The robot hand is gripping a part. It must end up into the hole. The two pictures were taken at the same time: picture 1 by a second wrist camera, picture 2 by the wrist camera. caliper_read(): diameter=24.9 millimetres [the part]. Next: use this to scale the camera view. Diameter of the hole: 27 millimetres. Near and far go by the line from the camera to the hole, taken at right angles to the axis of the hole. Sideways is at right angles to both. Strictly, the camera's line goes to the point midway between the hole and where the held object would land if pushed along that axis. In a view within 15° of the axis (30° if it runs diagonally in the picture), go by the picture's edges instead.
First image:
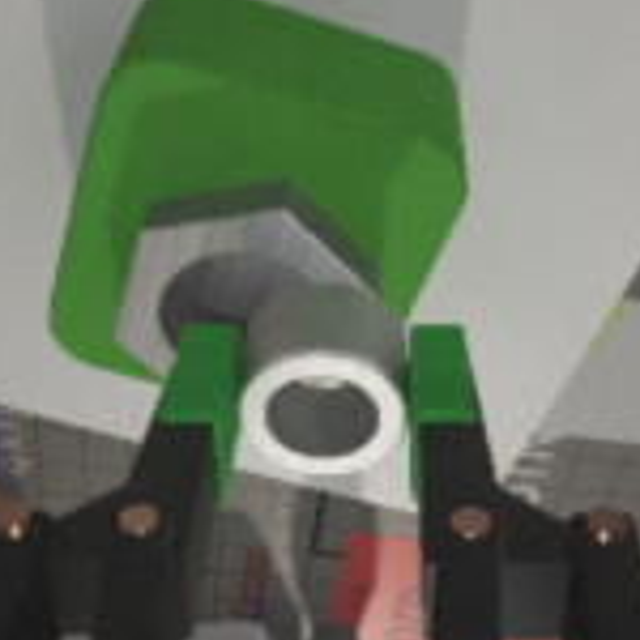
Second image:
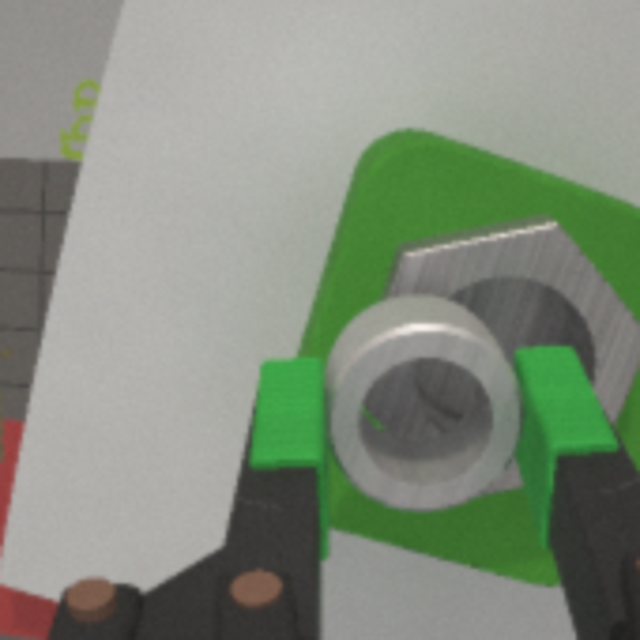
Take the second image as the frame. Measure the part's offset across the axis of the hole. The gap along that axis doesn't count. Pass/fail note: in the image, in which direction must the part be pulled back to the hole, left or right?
Right

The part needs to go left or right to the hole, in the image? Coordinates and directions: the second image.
Right

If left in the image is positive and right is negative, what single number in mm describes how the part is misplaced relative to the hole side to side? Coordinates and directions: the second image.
+12.5 mm
